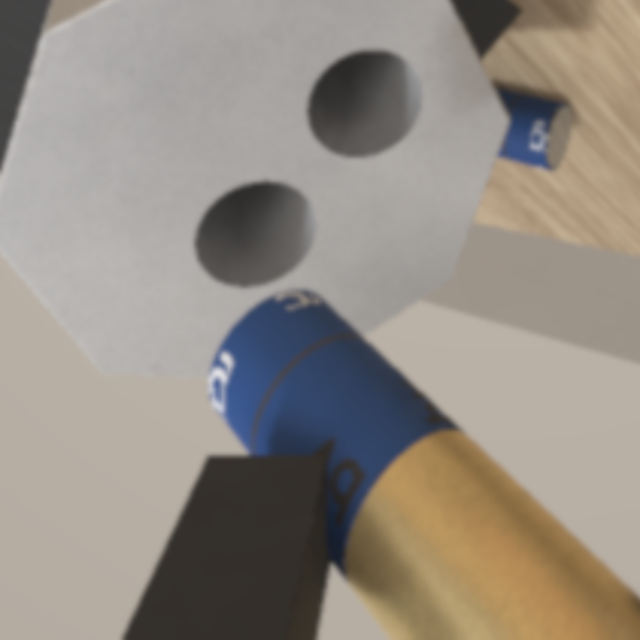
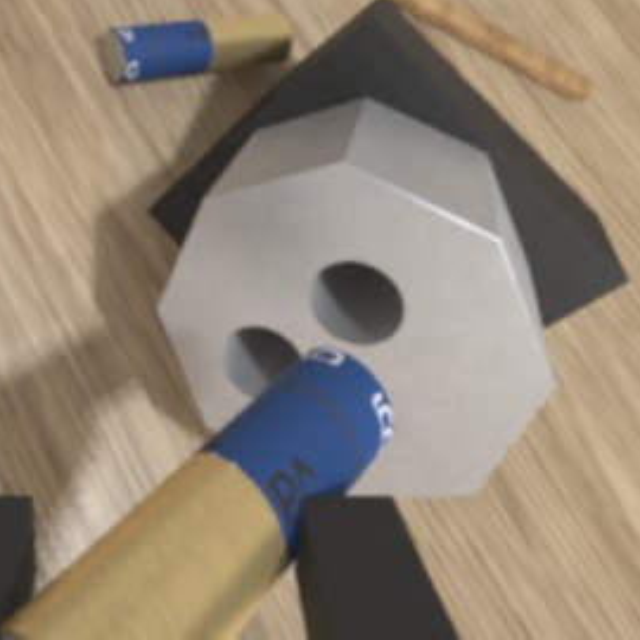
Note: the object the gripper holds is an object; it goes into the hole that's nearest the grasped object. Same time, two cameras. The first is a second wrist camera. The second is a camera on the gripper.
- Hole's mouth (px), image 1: [256, 234]
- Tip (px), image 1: [271, 352]
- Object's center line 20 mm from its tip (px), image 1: [382, 476]
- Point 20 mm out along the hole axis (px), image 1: [278, 340]
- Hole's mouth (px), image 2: [355, 303]
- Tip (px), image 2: [343, 397]
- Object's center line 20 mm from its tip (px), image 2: [256, 490]
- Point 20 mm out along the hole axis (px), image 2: [338, 382]
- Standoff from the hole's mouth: 22.1 mm
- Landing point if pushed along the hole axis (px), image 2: [361, 307]
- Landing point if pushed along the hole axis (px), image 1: [249, 233]
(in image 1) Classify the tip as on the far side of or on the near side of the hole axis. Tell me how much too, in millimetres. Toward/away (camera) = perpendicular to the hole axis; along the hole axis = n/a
0.5 mm to the near side
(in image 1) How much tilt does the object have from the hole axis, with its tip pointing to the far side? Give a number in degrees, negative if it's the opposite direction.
-2
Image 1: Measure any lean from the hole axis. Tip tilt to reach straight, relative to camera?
2° away from the camera.
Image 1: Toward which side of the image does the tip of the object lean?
Left
